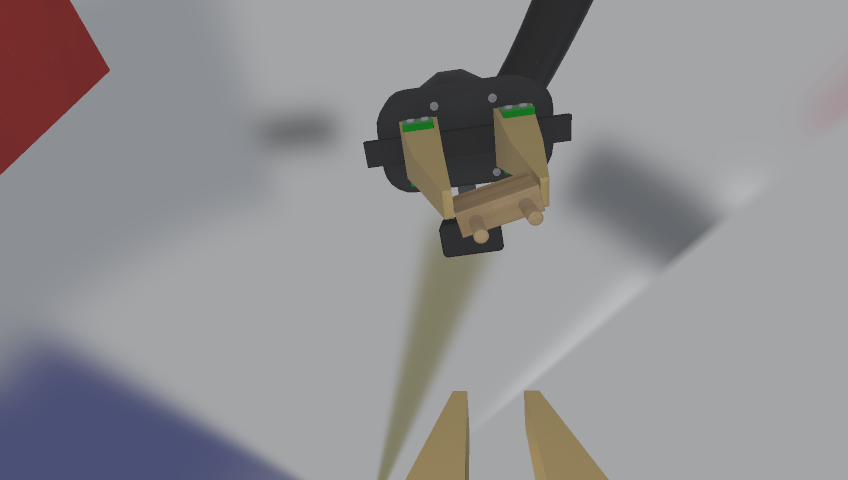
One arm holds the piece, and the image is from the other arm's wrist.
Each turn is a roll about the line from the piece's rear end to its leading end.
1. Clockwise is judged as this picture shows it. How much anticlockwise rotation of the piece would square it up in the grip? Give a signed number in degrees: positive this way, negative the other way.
-12
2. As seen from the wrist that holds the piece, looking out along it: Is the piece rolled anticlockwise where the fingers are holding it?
No
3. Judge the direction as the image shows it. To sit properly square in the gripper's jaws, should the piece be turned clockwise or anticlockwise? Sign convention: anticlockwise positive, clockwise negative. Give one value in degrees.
-12
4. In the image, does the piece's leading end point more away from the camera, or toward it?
Toward
